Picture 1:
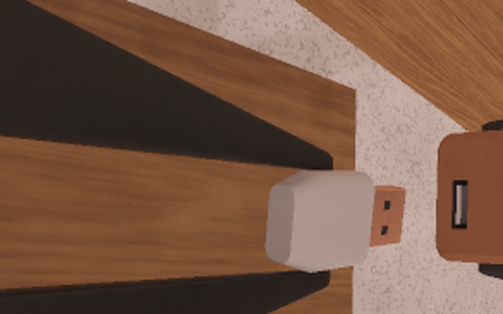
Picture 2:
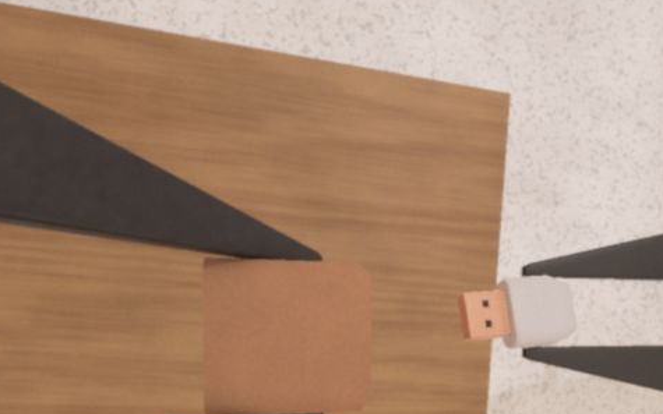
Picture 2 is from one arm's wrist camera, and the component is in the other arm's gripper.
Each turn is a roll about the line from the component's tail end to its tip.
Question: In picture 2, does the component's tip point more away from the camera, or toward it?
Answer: toward
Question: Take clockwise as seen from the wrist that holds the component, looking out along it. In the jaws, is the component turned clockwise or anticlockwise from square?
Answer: clockwise
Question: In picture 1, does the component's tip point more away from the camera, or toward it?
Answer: away
